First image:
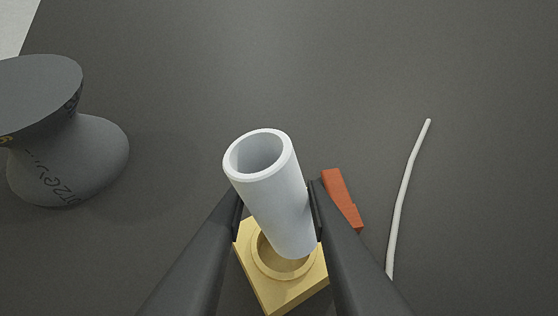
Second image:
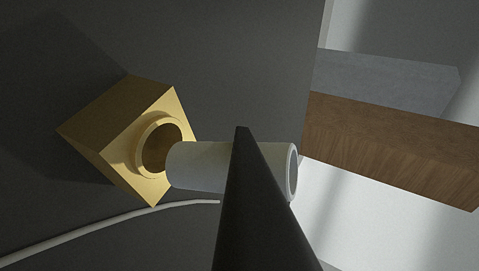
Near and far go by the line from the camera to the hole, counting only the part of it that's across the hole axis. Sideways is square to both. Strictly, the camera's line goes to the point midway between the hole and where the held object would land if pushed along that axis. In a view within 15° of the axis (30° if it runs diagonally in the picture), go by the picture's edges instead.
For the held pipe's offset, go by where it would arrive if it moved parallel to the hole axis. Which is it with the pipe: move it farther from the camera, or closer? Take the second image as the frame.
Move it closer to the camera, 4 mm.
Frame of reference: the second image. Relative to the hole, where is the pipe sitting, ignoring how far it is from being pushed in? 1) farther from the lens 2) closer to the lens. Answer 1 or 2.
1
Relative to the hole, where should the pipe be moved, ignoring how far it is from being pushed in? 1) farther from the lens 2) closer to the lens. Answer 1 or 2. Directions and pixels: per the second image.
2
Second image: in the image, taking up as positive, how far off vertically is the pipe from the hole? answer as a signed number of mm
-5 mm
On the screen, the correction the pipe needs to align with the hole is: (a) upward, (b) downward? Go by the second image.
(a) upward
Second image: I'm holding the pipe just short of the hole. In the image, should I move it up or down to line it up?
up
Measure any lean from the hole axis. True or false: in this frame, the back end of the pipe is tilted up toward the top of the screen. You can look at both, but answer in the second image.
True
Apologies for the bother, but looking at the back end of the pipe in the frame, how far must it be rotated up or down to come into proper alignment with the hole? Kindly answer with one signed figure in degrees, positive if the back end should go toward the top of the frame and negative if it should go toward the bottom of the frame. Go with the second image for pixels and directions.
-16.5°
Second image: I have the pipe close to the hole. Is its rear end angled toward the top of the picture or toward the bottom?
Top
